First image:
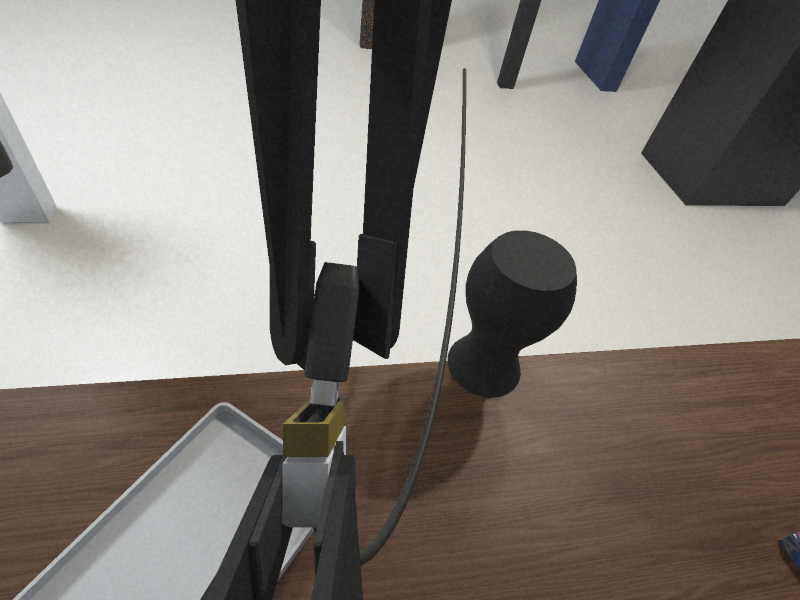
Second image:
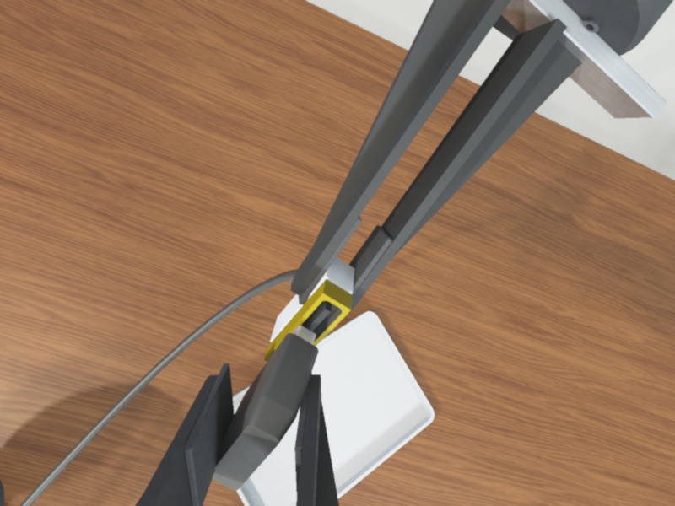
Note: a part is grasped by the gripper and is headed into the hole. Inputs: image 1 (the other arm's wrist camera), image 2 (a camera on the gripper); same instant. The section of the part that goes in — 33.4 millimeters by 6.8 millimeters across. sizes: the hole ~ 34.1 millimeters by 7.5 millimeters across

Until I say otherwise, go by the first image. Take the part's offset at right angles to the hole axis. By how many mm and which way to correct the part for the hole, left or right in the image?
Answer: 2.0 mm left
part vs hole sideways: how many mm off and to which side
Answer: 2.0 mm, right
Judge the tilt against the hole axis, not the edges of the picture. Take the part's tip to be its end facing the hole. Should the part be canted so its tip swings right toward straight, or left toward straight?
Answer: Right
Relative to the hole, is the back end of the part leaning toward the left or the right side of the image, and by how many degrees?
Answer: Toward the right side, 7 degrees
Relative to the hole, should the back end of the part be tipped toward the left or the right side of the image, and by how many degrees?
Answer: Toward the left side, 7 degrees
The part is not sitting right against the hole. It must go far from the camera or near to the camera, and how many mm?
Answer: Near to the camera, by 11.5 mm.
